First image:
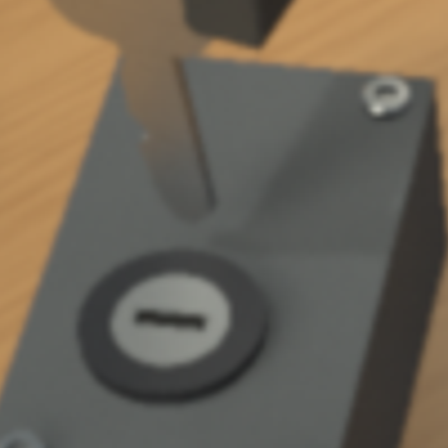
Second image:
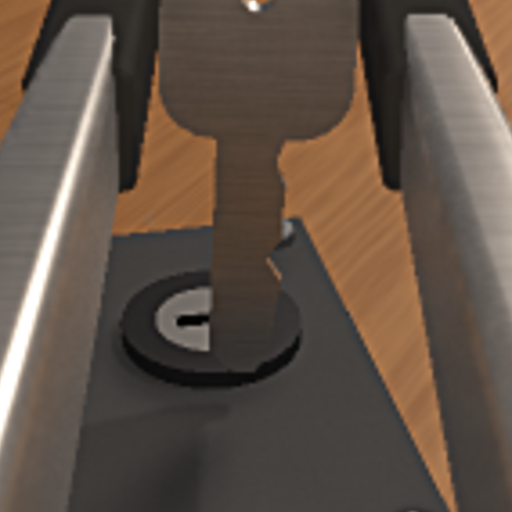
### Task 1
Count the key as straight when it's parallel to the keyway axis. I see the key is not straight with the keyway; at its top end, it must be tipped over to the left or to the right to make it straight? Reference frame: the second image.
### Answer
It must be tipped to the left.
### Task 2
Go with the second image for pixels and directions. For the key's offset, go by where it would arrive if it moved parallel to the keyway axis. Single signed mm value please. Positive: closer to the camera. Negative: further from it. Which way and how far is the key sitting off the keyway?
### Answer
14.4
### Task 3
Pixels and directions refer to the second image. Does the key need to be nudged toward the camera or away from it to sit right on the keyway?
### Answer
Away from it
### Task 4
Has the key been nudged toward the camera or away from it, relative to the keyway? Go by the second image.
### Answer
Toward it
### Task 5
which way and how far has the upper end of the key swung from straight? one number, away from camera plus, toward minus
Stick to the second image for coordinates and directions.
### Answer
+2°
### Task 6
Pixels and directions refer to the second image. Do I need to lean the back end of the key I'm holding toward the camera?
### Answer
Yes.
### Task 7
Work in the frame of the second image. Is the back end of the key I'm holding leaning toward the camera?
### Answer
No.
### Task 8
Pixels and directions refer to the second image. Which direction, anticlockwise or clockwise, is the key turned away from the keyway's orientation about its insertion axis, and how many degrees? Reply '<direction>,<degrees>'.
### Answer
clockwise,13
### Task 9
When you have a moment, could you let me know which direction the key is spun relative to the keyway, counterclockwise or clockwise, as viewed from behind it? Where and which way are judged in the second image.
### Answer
Clockwise
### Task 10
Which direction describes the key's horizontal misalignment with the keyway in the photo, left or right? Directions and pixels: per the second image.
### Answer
Right
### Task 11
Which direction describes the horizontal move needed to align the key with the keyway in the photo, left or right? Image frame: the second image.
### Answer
Left
